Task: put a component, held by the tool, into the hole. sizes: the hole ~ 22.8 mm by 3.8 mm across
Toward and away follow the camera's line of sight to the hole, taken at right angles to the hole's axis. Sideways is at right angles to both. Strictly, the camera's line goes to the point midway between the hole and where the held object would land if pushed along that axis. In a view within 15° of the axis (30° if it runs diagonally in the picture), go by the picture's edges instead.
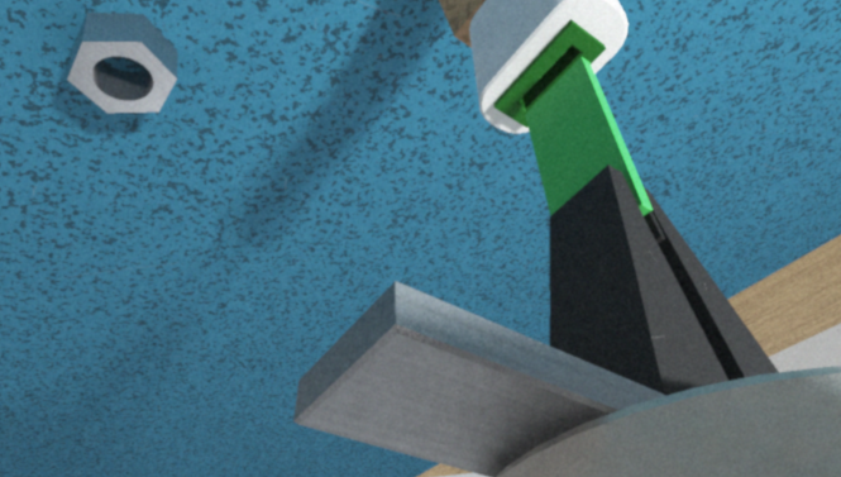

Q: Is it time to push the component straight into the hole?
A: Not yet. Move the component 1.4 mm left and 0.7 mm away from the camera. Then slide it straight in.
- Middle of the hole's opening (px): (547,79)
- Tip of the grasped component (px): (556,89)
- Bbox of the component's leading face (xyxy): [524, 56, 589, 119]
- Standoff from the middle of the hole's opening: 7.1 mm
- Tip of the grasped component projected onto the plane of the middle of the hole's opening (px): (551,75)
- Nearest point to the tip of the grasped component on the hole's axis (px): (551,93)
